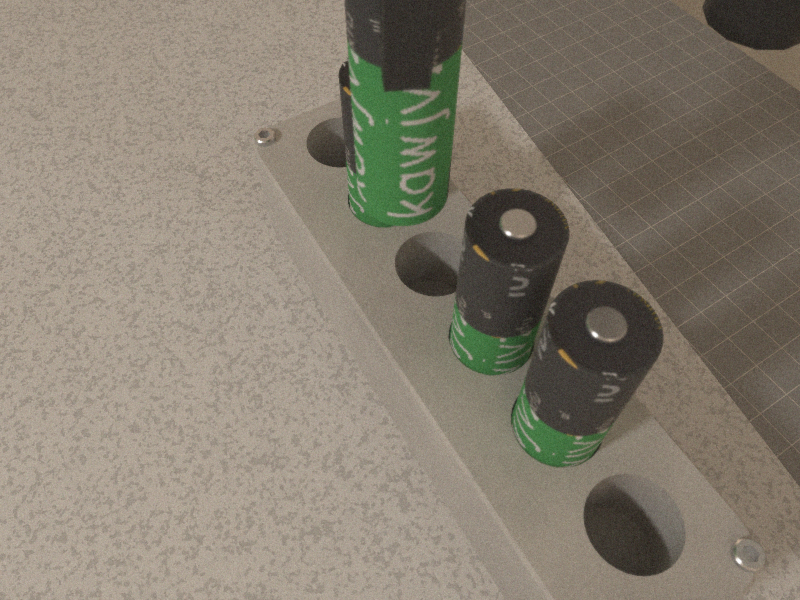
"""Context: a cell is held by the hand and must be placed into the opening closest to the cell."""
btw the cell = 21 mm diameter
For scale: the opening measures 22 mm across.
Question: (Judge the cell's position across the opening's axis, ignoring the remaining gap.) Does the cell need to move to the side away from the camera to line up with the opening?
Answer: Yes
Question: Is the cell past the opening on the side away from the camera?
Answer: No
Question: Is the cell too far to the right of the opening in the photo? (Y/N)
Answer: N
